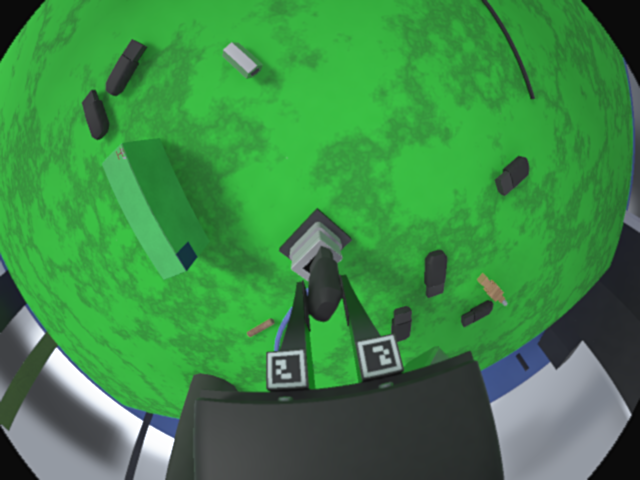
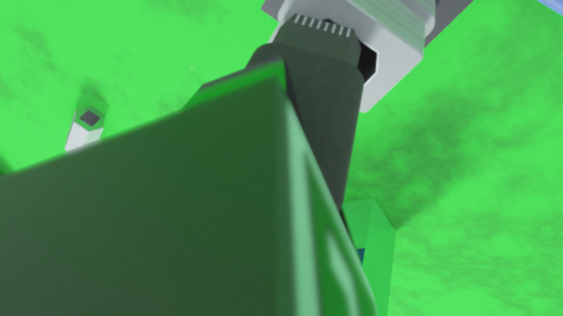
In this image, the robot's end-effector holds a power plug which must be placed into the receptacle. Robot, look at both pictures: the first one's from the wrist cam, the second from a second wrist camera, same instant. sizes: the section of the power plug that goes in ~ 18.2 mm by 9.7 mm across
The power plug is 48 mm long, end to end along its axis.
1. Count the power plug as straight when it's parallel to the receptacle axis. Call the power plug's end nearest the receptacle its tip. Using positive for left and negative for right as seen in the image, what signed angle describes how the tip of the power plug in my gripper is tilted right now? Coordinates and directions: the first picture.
-2°
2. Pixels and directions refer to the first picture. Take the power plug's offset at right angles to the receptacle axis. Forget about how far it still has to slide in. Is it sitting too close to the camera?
Yes
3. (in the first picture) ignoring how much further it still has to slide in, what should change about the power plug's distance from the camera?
make it farther
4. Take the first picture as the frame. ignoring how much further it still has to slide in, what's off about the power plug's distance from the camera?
it's too close
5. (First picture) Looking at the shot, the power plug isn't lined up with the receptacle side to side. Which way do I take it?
Left
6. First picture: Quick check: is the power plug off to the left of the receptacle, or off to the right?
It's off to the right.
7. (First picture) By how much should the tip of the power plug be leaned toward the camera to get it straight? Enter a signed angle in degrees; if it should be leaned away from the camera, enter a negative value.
-2°
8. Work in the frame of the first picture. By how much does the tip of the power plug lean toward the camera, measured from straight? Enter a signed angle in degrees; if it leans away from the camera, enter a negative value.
2°
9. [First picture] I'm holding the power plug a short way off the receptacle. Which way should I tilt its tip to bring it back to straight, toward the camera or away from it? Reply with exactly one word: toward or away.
away
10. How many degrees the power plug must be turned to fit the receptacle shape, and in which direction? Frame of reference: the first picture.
20° clockwise
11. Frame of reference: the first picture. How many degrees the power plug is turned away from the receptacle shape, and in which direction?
20° counterclockwise
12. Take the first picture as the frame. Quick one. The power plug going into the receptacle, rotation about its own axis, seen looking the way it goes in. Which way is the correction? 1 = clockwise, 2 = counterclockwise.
1
